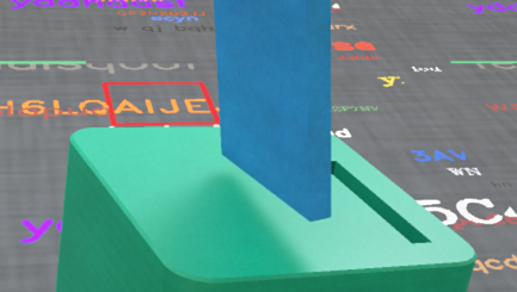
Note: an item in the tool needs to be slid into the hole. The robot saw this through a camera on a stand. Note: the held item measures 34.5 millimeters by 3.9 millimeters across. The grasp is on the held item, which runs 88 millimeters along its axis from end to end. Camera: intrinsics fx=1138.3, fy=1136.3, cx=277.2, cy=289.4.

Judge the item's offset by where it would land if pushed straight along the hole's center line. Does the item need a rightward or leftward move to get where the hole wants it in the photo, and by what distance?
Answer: Rightward, 17.3 mm
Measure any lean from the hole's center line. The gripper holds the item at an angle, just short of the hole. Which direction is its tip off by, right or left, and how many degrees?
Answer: Right, 11 degrees
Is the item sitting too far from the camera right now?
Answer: No
